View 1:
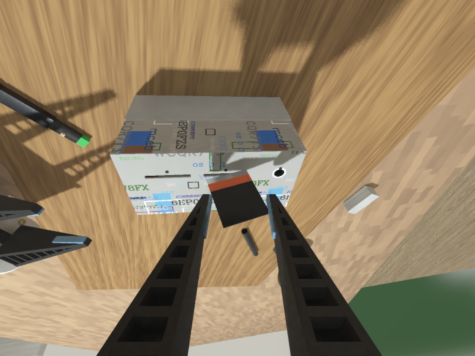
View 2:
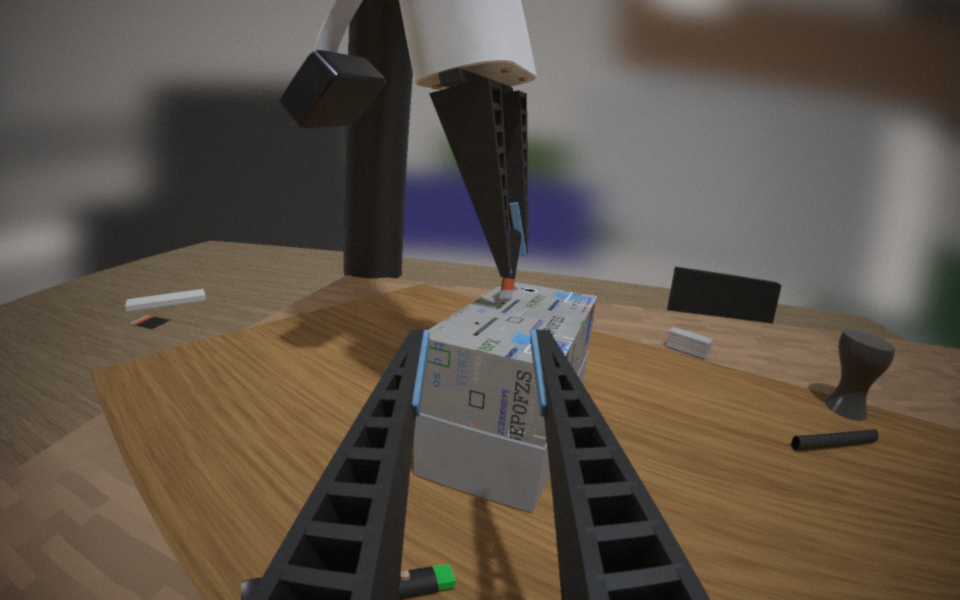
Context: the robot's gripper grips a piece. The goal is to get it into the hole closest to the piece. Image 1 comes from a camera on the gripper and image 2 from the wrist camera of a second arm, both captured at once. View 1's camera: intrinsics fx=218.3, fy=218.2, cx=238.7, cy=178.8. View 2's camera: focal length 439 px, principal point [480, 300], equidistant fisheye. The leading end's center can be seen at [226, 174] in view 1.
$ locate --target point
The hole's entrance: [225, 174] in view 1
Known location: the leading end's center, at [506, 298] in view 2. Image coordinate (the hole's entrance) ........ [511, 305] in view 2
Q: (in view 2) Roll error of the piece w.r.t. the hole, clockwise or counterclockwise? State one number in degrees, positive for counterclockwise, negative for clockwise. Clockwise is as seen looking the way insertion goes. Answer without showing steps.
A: 4

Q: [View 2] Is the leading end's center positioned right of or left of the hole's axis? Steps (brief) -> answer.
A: Leading end at [506, 298], hole at [511, 305]
Gap along the axis ≈ 3.1 mm
Pushed straight in, it lands at [505, 304]
Its miss has a component of 5.7 px left
Scale that way ≈ 1.99 px/mm
Offset = 5.7 / 1.99 = 2.9 mm
So: Left

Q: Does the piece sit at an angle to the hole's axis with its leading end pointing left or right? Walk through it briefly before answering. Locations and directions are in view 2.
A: Leading end at [506, 298]
30 mm back along its center line: [515, 239]
If it were straight, that would be at [511, 239]
The difference has a component of 3.7 px right
At about 2.02 px/mm, that's 3.7 / 2.02 = 1.8 mm
Its back end leans asin(1.8 / 30) = 3° that way, so its leading end points left
So: Left

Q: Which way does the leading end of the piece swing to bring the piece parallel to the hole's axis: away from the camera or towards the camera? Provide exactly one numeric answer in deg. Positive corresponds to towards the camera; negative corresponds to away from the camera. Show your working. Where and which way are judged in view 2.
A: If it were straight, the piece would be seen about 74° from end-on
It's seen about 87° from end-on
Its back end leans 87 - 74 = 13° away from the camera, so its leading end points towards the camera
So: -13

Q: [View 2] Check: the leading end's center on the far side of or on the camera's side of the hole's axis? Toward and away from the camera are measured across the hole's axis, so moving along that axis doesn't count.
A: Far side

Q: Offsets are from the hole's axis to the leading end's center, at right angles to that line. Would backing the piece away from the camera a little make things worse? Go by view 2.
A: Yes

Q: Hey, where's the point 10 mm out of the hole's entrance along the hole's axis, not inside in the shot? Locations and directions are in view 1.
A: [226, 186]

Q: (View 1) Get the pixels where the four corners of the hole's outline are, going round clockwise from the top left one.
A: [203, 174], [246, 172], [246, 175], [204, 176]

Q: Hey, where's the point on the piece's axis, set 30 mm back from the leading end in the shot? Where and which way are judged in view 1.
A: [244, 213]

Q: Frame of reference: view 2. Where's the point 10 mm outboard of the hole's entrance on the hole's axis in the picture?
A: [513, 286]

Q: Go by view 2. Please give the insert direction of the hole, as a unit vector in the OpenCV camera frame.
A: [-0.08, 0.96, 0.28]

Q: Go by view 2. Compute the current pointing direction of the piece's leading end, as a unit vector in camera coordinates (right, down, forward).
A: [-0.16, 0.99, 0.06]

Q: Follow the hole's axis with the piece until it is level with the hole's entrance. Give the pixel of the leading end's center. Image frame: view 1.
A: [226, 171]

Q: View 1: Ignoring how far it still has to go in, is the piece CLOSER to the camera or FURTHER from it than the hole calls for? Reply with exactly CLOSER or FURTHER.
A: CLOSER
